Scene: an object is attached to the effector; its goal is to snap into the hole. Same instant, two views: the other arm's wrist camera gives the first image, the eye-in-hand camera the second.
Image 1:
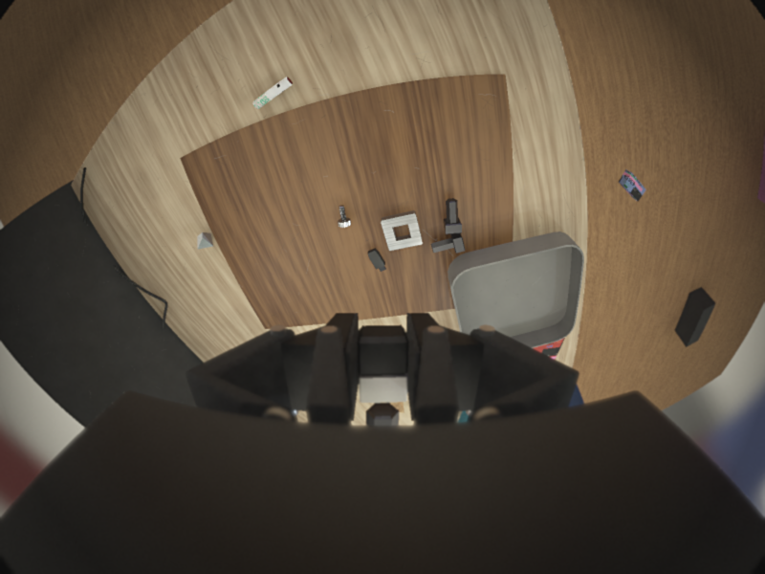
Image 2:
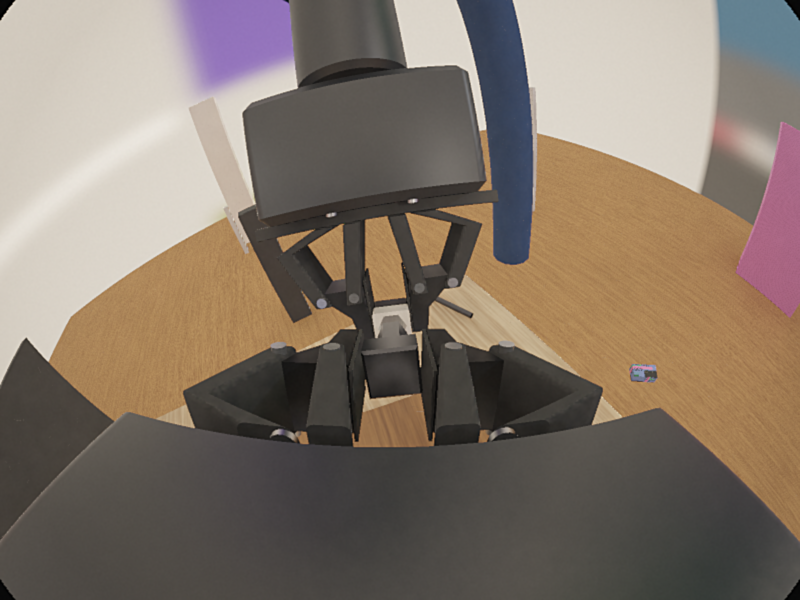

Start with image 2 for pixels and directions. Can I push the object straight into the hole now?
Yes. It's lined up and straight, so push it straight in.
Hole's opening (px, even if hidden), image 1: [382, 391]
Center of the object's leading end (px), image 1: [382, 409]
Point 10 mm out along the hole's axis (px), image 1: [382, 413]
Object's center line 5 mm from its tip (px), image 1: [382, 419]
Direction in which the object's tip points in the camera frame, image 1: [0.00, -0.98, -0.19]
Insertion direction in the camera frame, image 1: [0.00, -0.98, -0.19]
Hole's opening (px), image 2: [392, 327]
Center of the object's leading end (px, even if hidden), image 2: [392, 333]
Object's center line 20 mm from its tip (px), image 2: [392, 353]
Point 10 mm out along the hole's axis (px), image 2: [392, 335]
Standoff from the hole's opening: 8.0 mm
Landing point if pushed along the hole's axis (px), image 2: [392, 327]
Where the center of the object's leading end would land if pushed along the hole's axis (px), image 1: [382, 391]
